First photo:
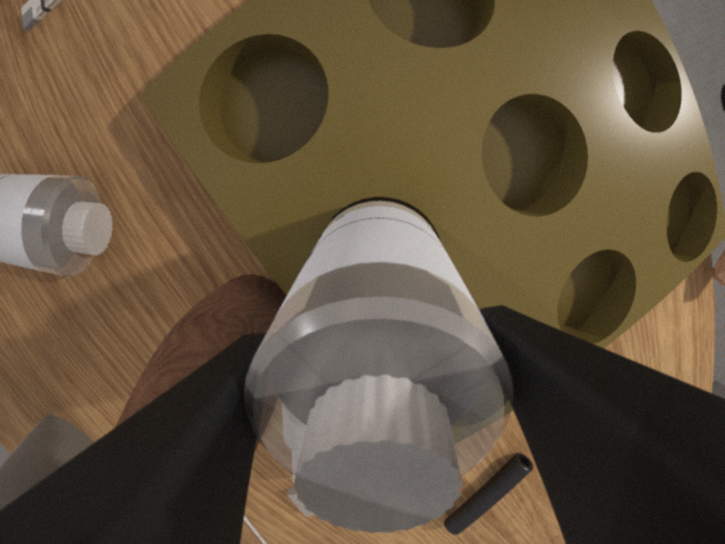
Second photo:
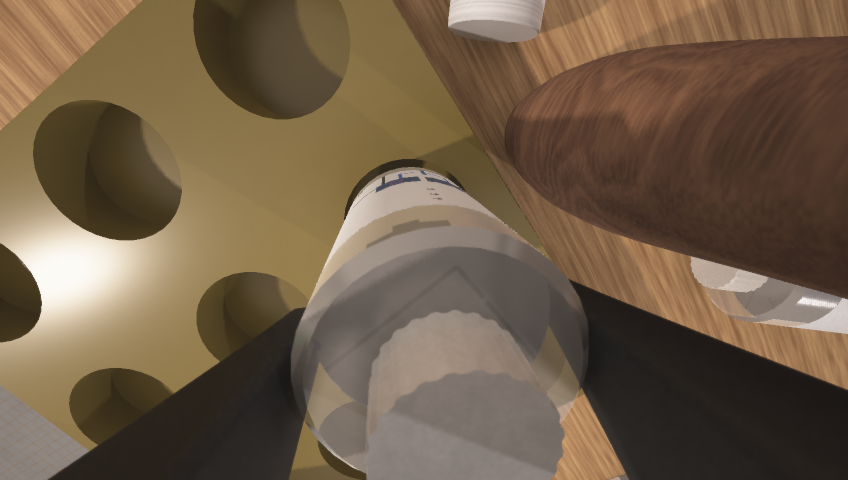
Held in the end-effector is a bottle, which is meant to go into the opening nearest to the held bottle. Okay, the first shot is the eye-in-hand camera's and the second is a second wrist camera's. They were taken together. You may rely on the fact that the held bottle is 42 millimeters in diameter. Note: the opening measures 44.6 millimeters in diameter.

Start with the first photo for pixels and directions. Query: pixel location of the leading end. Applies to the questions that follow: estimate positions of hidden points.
(378, 262)
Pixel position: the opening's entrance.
(379, 261)
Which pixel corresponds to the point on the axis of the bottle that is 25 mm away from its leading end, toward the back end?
(379, 291)
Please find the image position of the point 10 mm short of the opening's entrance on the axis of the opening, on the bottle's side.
(381, 270)
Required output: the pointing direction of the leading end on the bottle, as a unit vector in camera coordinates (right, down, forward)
[0.03, -0.34, 0.94]
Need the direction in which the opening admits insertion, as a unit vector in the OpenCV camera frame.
[-0.04, -0.32, 0.95]
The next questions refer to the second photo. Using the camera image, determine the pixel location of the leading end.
(410, 230)
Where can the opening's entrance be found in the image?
(409, 224)
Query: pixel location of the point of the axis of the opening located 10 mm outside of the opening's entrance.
(409, 233)
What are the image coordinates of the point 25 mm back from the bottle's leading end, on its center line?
(416, 254)
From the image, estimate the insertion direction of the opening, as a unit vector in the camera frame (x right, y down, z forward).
[-0.04, -0.32, 0.95]
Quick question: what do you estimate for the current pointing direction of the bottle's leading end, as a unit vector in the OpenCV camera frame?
[-0.10, -0.29, 0.95]
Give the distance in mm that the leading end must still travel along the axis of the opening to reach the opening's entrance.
3.4 mm
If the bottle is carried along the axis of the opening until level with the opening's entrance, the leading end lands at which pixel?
(410, 227)
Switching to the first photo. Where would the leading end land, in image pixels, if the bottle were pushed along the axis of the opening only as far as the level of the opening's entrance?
(378, 259)
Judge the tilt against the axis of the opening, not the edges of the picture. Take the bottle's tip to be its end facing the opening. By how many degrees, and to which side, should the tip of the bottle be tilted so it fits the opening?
4° to the left
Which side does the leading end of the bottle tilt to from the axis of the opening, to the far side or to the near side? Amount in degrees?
1° to the near side
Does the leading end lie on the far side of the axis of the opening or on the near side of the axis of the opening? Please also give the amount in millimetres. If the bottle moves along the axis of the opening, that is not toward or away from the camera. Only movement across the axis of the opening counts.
0.8 mm to the near side
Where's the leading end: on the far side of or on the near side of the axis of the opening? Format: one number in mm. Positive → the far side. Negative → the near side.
-0.8
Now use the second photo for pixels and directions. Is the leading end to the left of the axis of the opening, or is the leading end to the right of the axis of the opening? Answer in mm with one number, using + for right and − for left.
0.4
